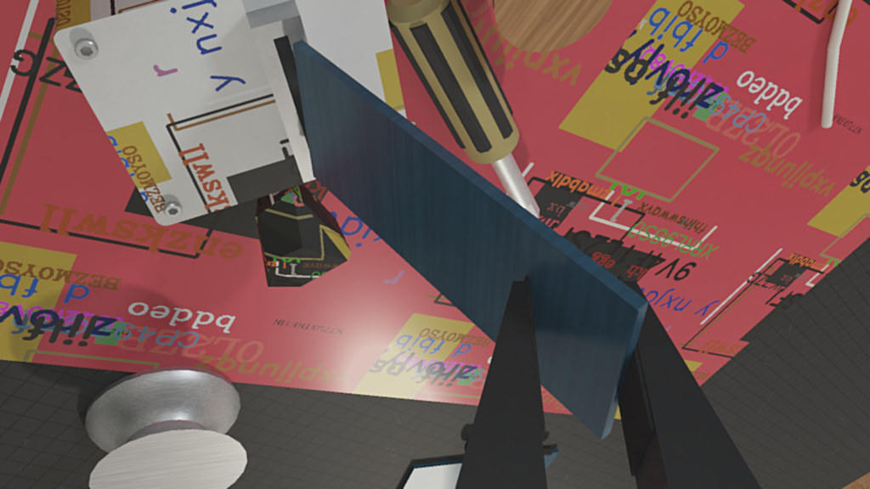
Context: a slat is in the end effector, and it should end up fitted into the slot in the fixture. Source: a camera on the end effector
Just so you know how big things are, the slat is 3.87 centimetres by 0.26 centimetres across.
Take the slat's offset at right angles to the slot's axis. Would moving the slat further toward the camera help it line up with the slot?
No
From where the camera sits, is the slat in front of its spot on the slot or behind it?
in front
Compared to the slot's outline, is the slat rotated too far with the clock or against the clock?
with
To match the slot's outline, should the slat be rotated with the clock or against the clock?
against
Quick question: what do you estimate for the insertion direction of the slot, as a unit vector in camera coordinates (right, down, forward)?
[-0.30, -0.69, 0.65]
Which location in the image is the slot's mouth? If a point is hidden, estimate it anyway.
(302, 106)
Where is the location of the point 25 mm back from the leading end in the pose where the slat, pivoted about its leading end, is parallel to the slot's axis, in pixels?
(330, 179)
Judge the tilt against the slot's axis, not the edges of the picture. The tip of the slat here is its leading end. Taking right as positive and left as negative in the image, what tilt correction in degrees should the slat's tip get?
22°
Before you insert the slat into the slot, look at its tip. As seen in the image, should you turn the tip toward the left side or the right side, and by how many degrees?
The right side, 22 degrees
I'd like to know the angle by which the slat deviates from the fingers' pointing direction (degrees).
39
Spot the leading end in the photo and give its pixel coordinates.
(307, 112)
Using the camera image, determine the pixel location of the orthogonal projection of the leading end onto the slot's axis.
(305, 116)
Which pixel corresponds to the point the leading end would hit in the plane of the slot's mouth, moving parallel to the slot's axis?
(304, 102)
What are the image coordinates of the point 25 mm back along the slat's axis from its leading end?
(369, 164)
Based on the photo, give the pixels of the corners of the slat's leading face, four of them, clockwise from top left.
(291, 43), (301, 39), (321, 171), (312, 175)
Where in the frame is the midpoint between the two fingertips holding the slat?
(568, 302)
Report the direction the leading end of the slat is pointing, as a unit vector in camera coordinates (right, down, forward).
[-0.64, -0.55, 0.54]
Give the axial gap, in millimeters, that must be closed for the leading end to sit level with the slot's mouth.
4 mm
